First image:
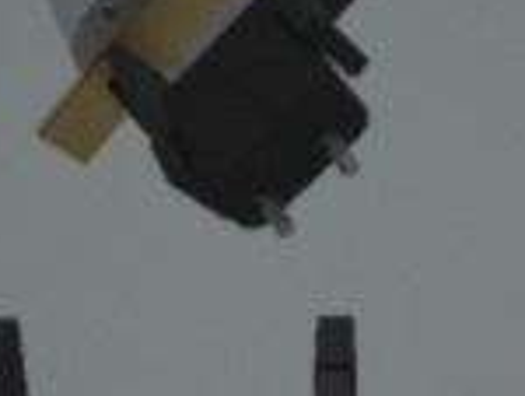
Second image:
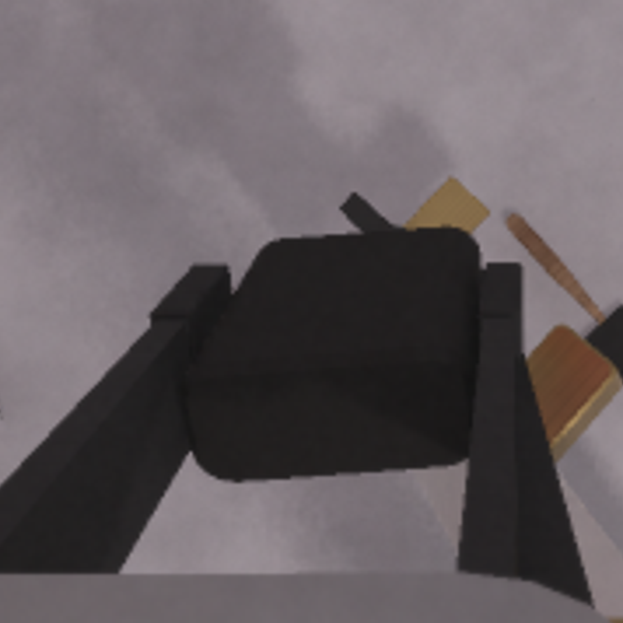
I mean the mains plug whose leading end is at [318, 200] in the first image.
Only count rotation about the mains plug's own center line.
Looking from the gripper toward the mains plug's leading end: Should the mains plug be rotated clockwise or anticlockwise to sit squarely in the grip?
clockwise
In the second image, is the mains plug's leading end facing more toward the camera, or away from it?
away
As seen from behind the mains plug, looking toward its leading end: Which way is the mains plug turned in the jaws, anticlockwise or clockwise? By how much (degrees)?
anticlockwise, 3.6 deg
